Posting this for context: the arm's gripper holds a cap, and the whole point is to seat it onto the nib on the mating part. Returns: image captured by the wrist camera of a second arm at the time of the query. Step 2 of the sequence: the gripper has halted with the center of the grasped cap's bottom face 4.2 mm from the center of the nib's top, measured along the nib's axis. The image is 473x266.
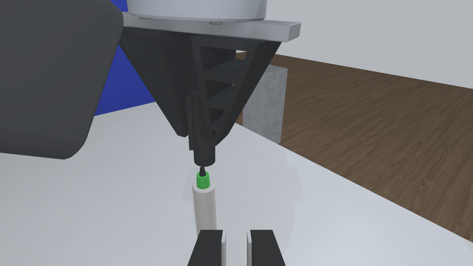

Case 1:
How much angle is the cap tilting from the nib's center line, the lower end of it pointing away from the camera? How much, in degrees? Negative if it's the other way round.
+1

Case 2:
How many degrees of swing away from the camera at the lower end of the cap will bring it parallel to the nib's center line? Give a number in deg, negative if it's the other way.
-1

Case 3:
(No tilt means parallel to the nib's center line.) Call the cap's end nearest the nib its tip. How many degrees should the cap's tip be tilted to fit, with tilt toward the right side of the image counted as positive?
2°
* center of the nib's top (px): (202, 167)
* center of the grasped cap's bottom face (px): (204, 160)
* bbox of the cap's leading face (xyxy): [194, 155, 215, 167]
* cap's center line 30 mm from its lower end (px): (203, 115)
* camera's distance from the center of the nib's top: 14.9 cm
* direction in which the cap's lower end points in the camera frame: [-0.04, 0.88, 0.47]
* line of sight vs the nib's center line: 55°
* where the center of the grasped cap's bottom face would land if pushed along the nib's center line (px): (205, 166)
